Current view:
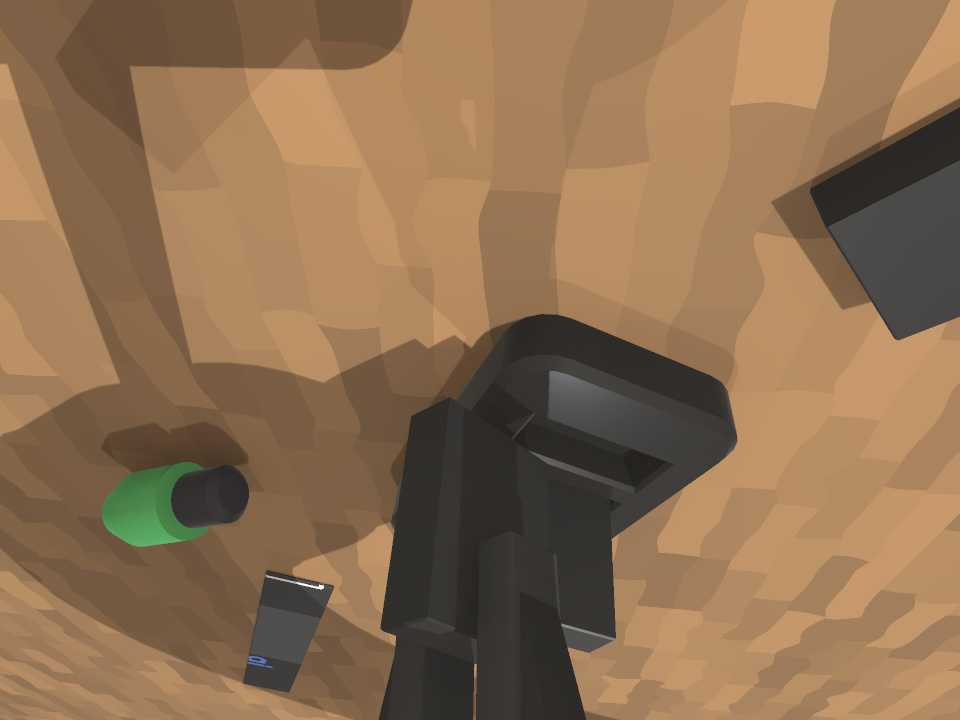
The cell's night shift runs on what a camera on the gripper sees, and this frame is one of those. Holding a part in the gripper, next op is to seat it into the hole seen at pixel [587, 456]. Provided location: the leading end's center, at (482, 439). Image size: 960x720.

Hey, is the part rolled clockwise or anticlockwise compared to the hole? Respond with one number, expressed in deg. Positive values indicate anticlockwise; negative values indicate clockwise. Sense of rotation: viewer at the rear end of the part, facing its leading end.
-25
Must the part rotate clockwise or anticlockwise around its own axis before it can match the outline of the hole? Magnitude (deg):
Anticlockwise, 25°
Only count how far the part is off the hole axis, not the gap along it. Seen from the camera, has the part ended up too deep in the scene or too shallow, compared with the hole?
Too shallow
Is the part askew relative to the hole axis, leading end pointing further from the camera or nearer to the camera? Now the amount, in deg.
Nearer, 3°
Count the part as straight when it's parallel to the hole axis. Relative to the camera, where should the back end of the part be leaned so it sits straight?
Toward the camera
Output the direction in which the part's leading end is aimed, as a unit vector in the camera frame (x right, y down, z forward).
[0.05, -0.77, 0.63]
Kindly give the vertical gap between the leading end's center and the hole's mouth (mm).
4 mm
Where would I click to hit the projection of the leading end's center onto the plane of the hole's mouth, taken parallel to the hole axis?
(484, 419)
